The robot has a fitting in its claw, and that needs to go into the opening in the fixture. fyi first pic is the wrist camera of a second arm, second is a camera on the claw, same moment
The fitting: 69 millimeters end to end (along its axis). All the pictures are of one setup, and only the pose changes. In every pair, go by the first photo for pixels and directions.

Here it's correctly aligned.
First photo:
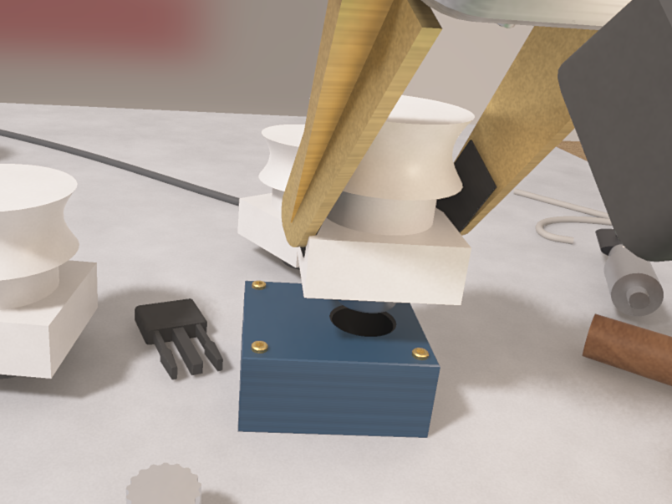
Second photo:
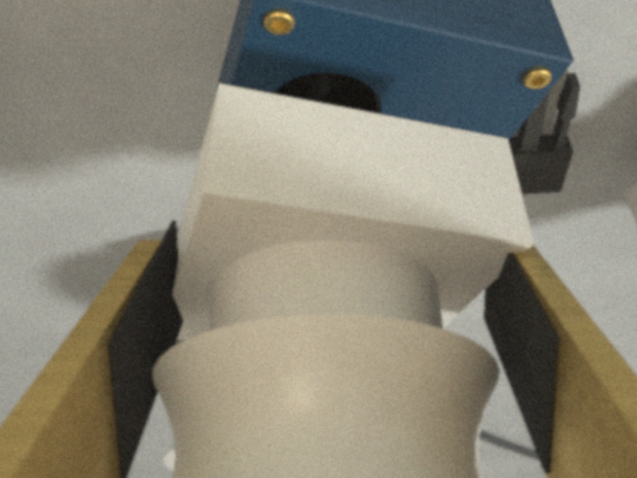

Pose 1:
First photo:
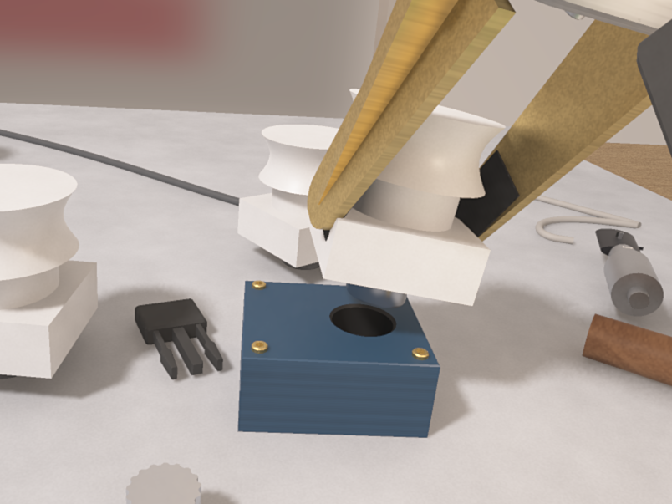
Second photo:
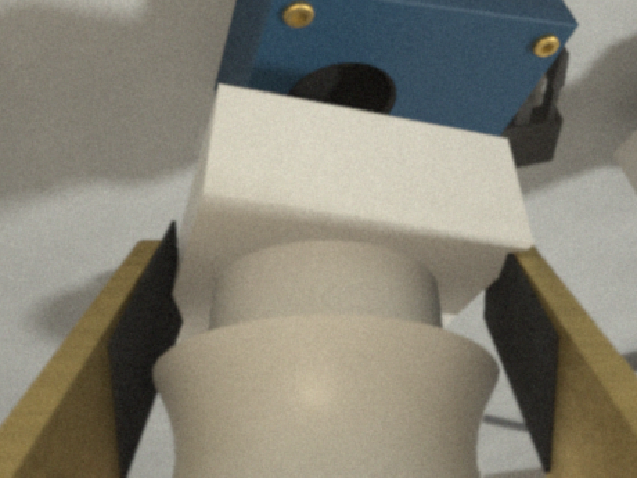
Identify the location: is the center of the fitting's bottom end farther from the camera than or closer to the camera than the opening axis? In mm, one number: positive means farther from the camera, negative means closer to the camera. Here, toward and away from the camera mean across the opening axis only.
4.2
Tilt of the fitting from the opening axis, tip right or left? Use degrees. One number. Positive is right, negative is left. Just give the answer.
-7
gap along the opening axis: 8.4 mm

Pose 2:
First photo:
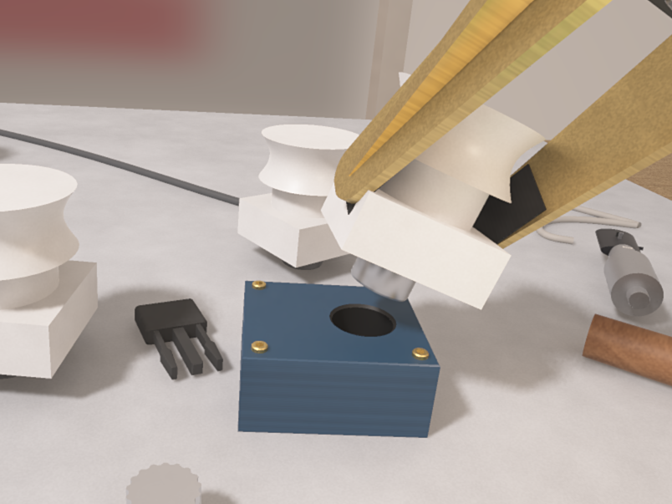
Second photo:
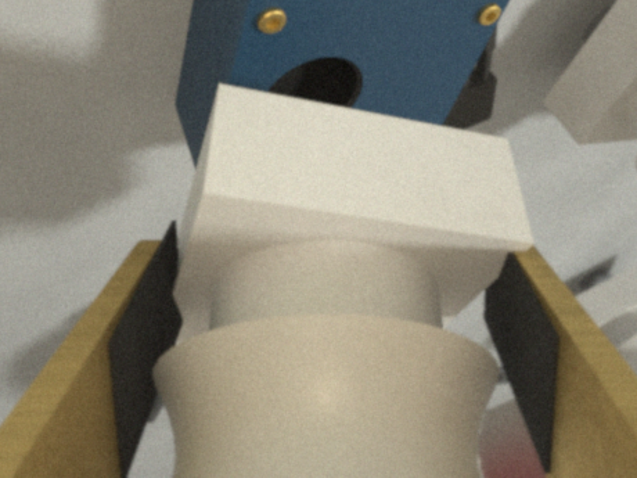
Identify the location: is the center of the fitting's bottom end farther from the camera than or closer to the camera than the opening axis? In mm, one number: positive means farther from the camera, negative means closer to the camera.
-0.5
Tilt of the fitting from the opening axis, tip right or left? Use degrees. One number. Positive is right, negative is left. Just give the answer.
-19
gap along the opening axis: 14.2 mm

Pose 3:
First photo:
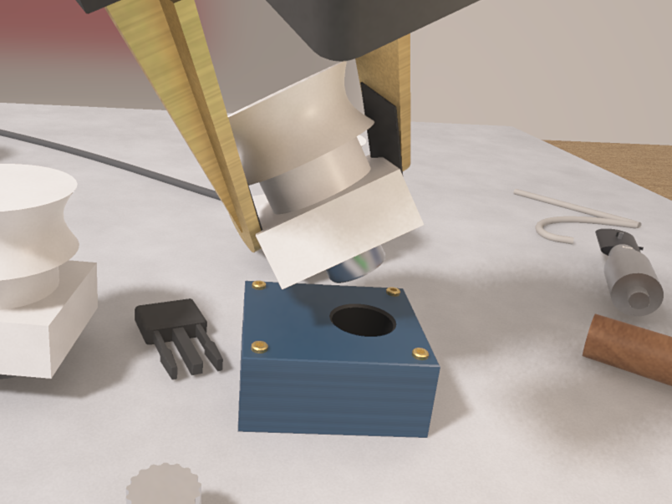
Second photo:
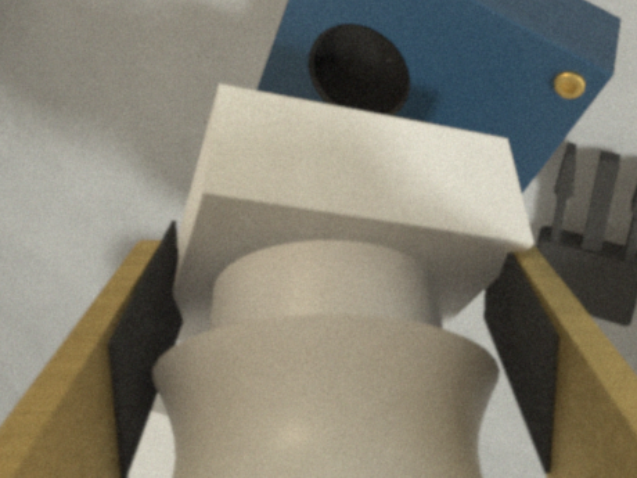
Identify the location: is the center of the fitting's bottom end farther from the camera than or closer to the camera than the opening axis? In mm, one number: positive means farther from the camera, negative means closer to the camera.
6.4
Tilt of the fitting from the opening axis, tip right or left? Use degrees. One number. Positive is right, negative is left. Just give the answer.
30
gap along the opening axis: 16.9 mm

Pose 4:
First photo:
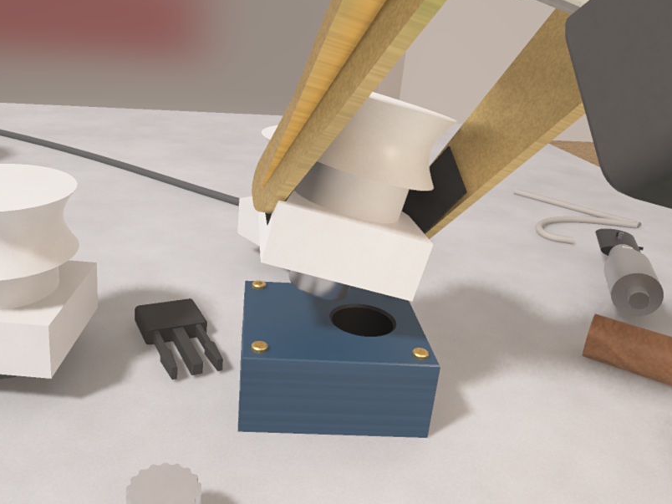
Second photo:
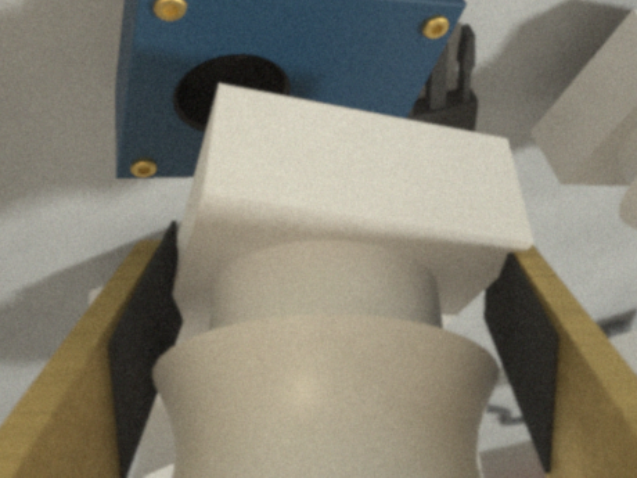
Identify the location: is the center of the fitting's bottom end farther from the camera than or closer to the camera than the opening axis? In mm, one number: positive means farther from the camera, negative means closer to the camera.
-2.6
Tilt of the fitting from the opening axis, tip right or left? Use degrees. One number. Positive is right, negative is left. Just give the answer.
-11
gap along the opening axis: 12.0 mm
